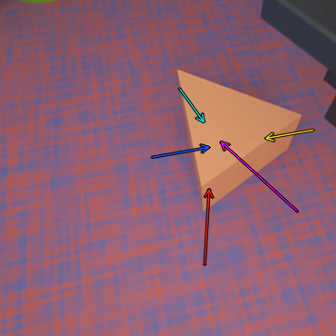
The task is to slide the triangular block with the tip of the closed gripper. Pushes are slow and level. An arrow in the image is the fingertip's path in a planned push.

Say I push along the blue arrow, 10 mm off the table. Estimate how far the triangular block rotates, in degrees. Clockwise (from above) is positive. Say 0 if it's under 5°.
0
